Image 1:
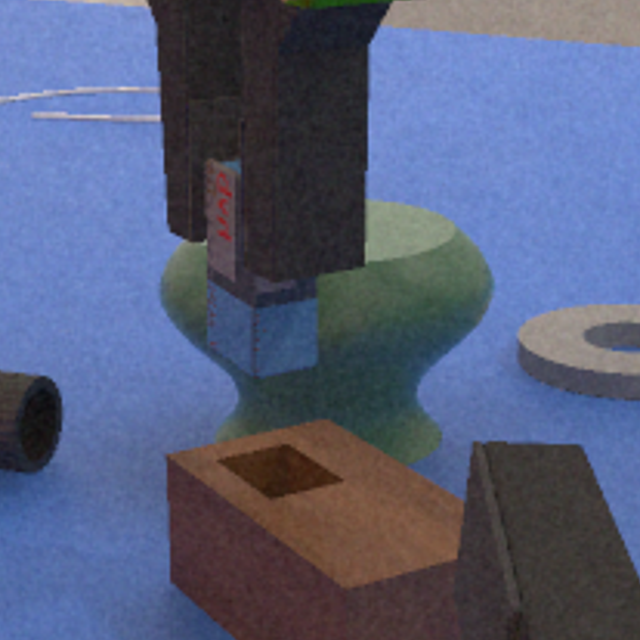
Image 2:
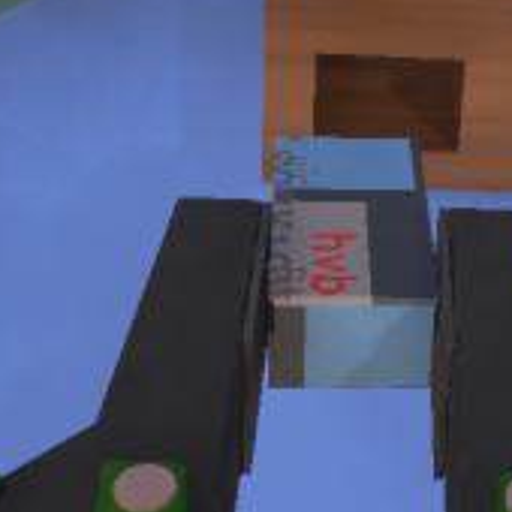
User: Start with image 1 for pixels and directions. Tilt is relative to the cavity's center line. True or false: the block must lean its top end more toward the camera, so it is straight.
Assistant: False

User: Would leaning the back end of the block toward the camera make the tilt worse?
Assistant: Yes

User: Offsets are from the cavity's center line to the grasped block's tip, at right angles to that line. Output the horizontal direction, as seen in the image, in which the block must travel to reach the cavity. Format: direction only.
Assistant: right

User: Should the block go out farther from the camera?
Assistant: No

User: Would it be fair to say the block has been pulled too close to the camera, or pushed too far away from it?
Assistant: pushed

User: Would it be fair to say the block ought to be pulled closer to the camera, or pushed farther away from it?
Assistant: pulled
